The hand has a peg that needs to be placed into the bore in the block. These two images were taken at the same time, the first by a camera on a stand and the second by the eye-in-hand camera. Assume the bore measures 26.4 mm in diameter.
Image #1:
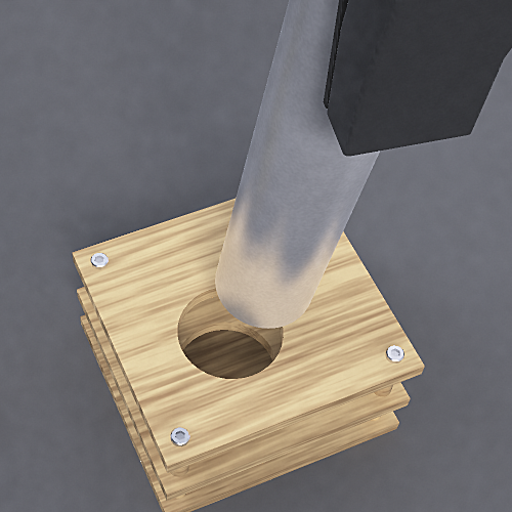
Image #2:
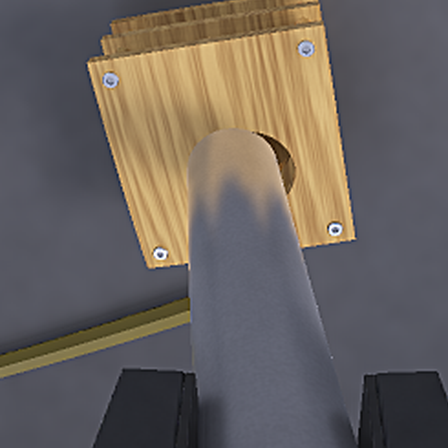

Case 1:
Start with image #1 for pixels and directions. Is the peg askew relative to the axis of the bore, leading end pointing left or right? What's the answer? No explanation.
Left

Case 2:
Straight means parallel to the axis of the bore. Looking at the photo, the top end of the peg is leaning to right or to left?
right

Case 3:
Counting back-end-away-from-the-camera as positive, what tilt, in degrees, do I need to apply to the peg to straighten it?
4 degrees

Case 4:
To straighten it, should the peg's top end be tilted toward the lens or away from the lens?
Away from the lens, 4 degrees.

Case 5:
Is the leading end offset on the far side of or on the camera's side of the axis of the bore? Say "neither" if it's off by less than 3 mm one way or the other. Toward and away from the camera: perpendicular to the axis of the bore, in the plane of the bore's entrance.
Far side

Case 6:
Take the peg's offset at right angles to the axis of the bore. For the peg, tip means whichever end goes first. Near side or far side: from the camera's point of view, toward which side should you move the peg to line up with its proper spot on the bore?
Near side

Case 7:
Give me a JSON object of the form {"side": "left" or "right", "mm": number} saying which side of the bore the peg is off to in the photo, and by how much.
{"side": "right", "mm": 6.5}

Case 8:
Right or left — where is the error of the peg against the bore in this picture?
Right
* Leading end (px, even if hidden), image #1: (263, 287)
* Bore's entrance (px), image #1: (230, 331)
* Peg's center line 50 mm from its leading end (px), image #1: (303, 174)
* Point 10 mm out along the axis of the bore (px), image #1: (232, 311)
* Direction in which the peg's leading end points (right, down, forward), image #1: [-0.11, 0.44, 0.89]
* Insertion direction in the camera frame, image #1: [-0.03, 0.52, 0.85]
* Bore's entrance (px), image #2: (248, 173)
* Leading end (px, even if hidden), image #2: (231, 166)
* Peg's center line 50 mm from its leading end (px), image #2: (247, 272)
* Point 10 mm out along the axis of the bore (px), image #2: (248, 191)
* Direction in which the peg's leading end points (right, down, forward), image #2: [-0.18, -0.33, 0.93]
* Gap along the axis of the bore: 11.5 mm
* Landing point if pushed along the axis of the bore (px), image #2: (233, 146)
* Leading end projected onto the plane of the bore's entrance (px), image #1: (259, 311)

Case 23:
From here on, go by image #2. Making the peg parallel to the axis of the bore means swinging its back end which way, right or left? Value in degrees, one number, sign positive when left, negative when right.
6
